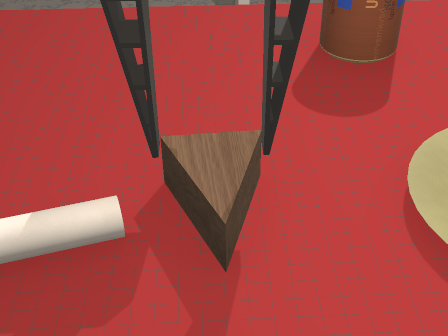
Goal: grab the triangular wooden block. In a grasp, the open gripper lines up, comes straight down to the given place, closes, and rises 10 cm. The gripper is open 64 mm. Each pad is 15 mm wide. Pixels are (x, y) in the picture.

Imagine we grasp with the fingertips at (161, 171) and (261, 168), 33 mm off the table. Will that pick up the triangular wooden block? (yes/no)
yes
